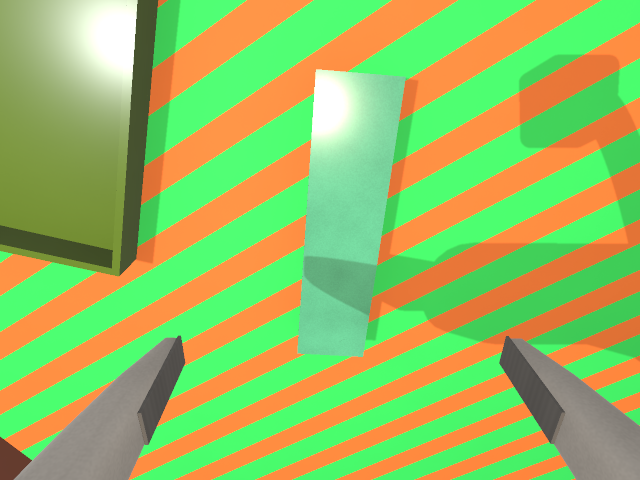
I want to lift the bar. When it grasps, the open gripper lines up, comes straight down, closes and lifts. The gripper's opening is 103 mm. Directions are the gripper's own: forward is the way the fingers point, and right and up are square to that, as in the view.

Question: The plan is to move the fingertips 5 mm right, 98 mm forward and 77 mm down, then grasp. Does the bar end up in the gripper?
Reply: No
